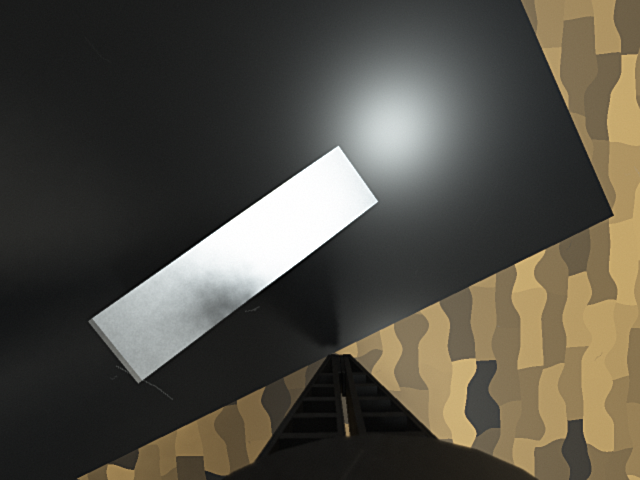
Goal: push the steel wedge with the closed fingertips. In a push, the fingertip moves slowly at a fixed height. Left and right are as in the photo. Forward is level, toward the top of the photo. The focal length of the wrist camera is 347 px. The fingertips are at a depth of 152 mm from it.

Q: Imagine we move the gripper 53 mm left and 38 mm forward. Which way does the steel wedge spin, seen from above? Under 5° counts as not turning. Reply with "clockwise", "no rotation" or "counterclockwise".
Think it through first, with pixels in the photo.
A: The push goes from [339, 365] to [216, 279].
In the photo, it goes mostly left.
The center of mass is at [218, 276].
The push's line passes through the center of mass.
Pushing left, through the center of mass, slides it with almost no turn.
Answer: no rotation

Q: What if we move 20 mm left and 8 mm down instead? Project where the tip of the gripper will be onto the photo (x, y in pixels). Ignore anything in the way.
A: [294, 357]

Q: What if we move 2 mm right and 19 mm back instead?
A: [342, 405]

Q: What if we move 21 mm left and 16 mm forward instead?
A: [291, 330]

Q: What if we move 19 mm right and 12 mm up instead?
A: [387, 379]
